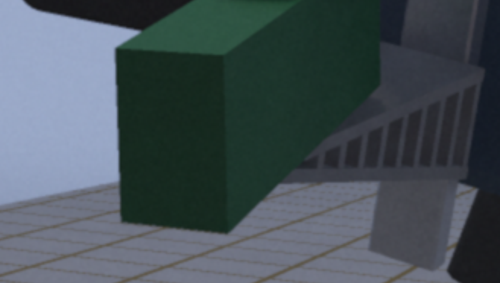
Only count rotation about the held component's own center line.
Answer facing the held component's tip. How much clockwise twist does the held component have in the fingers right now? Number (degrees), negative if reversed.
-9
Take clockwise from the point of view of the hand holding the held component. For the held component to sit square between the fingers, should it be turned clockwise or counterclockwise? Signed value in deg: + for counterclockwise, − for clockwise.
9
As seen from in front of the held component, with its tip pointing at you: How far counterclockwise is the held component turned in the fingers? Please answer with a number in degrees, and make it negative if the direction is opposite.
9
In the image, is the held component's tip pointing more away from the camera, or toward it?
toward
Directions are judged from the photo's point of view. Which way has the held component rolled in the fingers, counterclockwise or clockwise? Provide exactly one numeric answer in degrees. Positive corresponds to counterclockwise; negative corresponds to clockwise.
9
